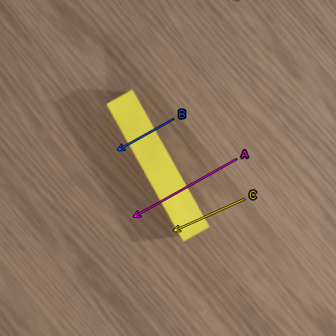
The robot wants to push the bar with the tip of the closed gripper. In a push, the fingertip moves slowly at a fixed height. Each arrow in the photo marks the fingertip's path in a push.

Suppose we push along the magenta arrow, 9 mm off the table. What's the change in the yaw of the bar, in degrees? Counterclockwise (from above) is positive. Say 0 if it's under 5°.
-45
